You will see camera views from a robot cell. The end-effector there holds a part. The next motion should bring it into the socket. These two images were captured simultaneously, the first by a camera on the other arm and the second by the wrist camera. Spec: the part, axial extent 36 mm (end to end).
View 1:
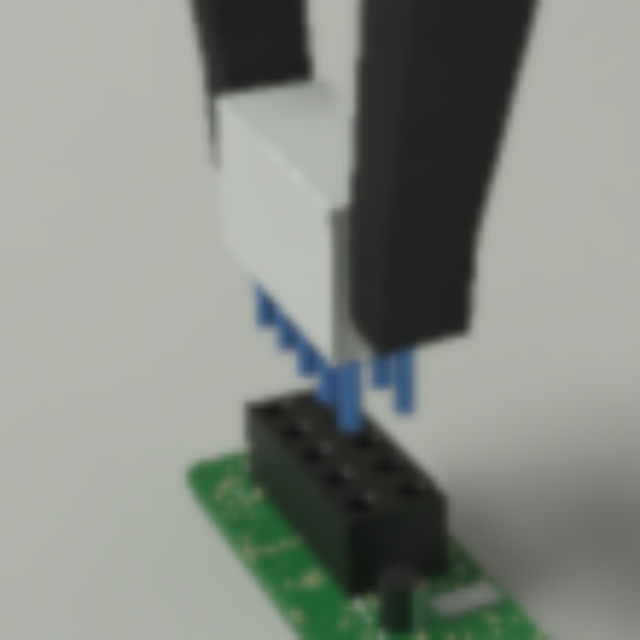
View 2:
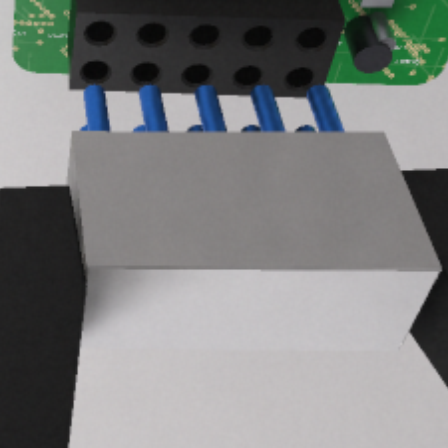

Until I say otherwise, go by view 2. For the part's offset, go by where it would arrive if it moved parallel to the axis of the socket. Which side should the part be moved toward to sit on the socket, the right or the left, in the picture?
right
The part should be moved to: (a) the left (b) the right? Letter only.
b
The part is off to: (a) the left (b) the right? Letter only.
a
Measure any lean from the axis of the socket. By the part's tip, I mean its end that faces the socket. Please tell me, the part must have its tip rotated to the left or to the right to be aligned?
To the right.
